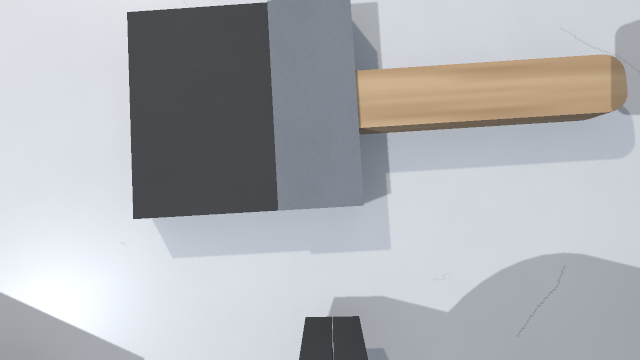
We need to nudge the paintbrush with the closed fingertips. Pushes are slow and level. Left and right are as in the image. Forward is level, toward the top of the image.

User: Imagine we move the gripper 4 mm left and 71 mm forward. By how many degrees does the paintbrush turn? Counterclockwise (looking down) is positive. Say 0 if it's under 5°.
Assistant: 0

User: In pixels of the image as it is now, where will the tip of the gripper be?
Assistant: (318, 108)
